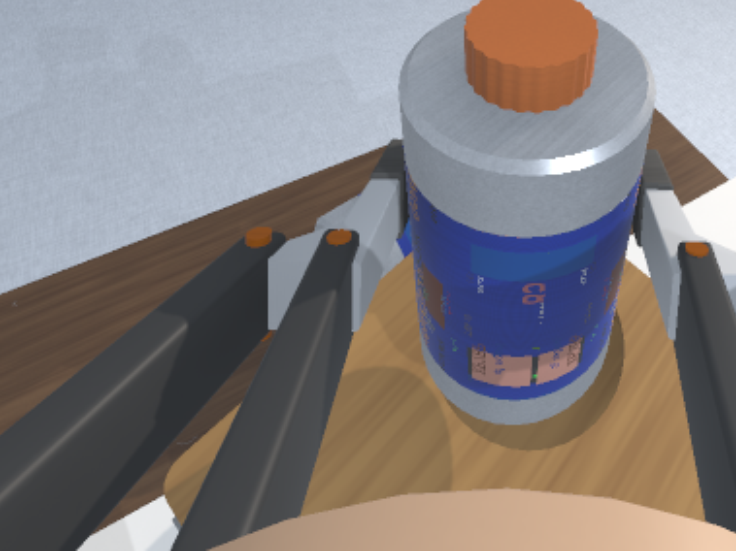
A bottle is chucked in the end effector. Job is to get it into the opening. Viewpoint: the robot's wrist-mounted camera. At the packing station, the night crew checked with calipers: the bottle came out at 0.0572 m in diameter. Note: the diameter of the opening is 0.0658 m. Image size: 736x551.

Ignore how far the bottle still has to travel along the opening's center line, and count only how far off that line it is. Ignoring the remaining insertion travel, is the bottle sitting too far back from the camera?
No.
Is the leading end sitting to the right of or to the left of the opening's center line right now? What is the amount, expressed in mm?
left, 5.1 mm
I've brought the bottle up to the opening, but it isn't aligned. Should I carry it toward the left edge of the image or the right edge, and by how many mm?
The right edge, 5.1 mm
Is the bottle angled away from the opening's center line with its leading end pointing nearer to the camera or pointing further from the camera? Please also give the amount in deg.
nearer, 3 deg
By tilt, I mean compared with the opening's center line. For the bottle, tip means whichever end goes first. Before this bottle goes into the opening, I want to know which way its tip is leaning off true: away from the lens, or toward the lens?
Toward the lens
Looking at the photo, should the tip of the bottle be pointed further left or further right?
It should be pointed further left.
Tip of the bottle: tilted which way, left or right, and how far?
6° to the right
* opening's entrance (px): [529, 334]
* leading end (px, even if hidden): [516, 322]
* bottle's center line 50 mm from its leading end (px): [521, 215]
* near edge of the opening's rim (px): [500, 445]
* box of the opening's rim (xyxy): [430, 243, 623, 450]
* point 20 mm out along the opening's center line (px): [537, 304]
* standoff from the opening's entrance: 23.9 mm
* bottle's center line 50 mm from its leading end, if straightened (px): [539, 229]
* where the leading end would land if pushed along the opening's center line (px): [507, 357]
